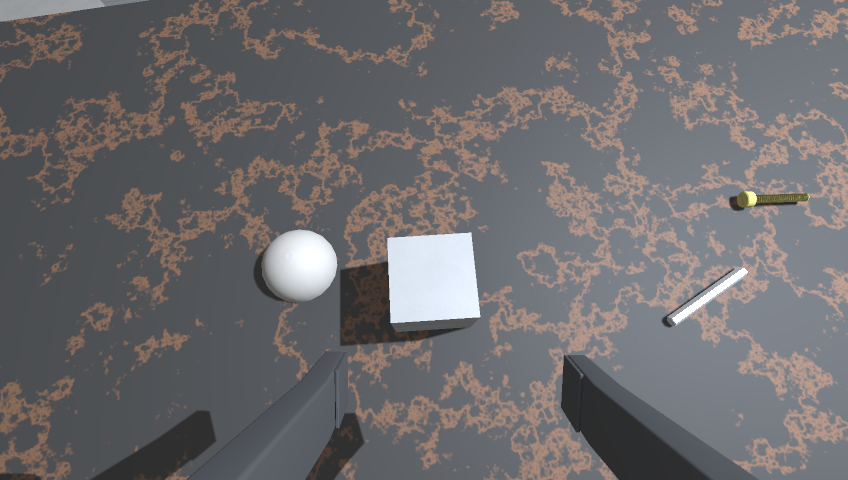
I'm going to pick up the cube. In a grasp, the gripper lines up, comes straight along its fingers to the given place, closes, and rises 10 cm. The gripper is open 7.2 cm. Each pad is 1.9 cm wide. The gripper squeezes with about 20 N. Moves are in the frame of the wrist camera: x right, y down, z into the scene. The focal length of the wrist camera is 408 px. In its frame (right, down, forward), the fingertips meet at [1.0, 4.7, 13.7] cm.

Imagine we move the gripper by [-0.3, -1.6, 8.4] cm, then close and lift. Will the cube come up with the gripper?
No.
